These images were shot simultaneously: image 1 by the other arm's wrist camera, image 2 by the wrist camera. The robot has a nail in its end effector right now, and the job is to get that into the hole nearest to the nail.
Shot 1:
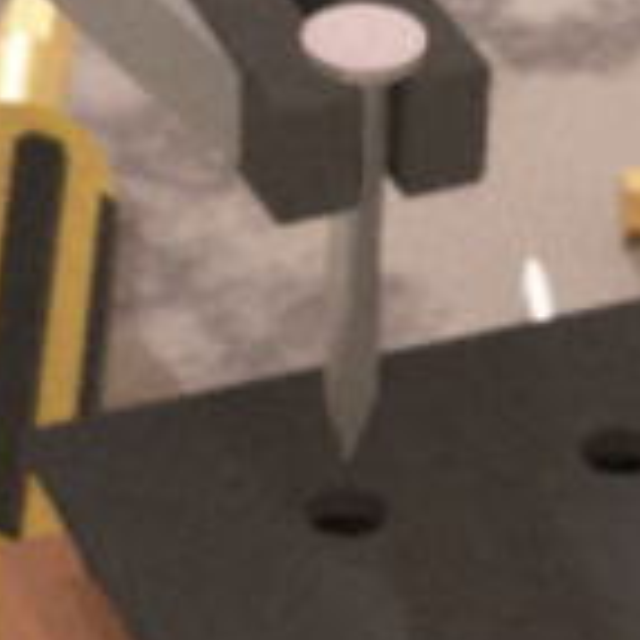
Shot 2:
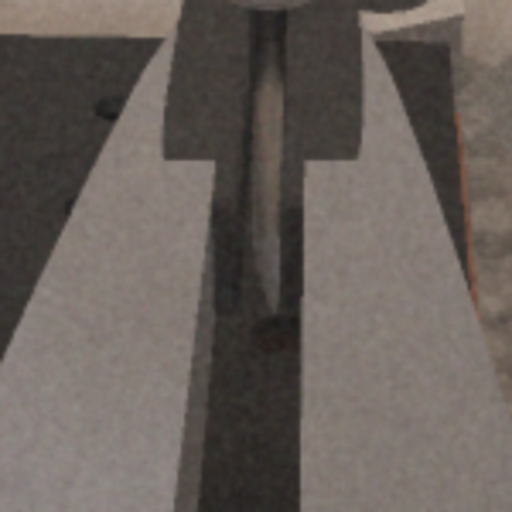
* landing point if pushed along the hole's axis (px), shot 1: (346, 499)
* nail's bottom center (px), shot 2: (274, 310)
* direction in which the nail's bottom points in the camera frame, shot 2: [0.00, 0.94, 0.35]
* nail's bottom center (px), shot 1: (347, 456)
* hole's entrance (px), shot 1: (345, 512)
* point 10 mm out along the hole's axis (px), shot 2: (281, 240)
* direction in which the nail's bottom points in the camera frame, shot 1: [0.00, 0.71, 0.70]
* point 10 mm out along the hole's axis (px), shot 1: (348, 387)
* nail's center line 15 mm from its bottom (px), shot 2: (272, 161)
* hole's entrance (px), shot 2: (281, 333)
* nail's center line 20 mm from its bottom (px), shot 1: (357, 201)
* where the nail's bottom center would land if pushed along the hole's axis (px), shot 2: (274, 343)

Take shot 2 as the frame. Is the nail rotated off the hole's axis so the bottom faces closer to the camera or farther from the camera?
closer

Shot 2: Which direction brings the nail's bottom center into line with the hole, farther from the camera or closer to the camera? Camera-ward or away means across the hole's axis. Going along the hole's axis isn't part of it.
farther

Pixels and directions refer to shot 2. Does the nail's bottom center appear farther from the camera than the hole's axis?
no
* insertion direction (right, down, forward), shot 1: [0.01, 0.73, 0.68]
